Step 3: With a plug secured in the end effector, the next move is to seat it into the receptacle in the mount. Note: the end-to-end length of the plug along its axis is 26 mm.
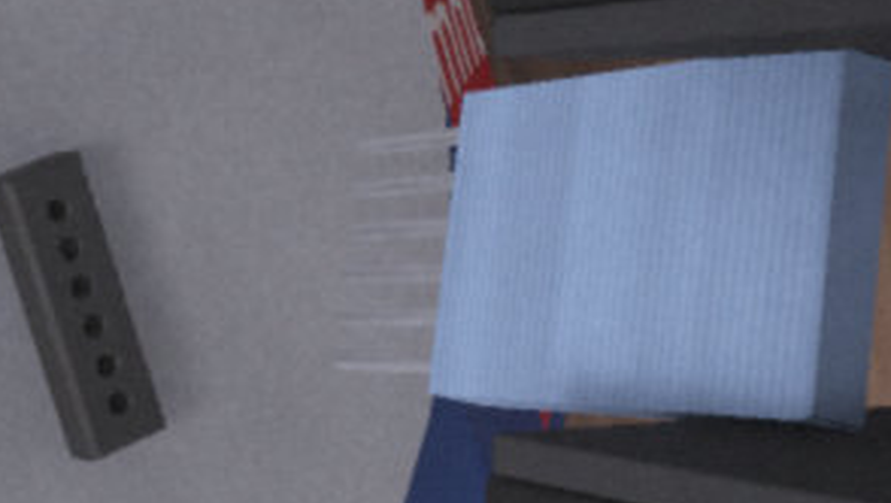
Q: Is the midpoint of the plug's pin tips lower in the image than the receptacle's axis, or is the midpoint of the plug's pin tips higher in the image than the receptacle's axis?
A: Higher
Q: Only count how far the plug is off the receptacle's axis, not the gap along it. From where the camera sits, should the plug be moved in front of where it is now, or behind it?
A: in front
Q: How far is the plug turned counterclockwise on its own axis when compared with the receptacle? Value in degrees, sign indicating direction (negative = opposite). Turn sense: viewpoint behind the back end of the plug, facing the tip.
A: -31.6
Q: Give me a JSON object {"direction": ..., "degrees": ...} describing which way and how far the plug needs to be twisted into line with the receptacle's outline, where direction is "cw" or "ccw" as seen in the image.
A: {"direction": "ccw", "degrees": 31.6}
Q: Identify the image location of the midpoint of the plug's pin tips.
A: (351, 252)
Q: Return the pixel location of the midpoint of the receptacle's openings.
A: (89, 306)
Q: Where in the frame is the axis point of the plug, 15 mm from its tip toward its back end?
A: (597, 244)
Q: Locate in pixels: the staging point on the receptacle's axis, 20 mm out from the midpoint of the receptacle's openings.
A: (348, 326)
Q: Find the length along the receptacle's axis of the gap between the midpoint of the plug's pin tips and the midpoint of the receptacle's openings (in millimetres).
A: 8
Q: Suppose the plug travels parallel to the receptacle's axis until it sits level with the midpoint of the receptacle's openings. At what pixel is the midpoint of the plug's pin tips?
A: (249, 251)
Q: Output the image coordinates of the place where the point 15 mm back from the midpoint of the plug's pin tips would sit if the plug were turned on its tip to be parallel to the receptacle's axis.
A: (596, 256)
